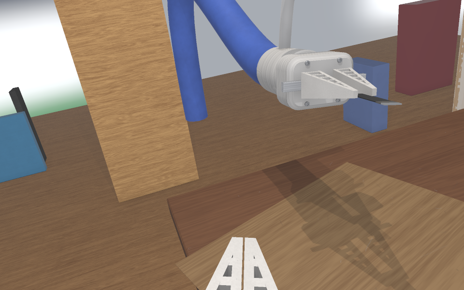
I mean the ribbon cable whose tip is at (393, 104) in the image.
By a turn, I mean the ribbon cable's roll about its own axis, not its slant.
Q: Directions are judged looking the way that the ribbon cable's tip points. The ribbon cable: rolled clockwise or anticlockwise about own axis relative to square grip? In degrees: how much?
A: 5° anticlockwise
